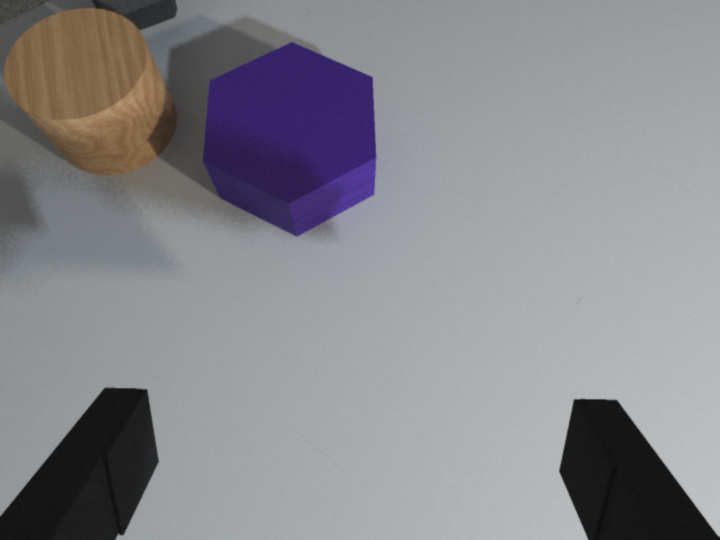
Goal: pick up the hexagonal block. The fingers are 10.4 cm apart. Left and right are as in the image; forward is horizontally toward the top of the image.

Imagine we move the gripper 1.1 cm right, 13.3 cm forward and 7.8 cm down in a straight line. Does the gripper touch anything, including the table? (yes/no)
yes
